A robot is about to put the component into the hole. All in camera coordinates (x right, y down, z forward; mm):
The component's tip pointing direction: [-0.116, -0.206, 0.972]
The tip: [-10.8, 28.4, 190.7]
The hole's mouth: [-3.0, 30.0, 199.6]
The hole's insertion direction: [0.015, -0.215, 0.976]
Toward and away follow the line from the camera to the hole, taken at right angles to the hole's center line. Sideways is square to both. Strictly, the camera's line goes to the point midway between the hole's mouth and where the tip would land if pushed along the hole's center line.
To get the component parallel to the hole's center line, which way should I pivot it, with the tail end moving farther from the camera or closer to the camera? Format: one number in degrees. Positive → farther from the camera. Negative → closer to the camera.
+1
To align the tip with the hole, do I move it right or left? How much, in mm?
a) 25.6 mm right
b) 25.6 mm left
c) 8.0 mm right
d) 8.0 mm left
c
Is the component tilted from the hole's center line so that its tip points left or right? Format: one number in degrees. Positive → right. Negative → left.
-7
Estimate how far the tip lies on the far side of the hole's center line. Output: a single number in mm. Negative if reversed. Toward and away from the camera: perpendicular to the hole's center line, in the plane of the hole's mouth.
-2.4
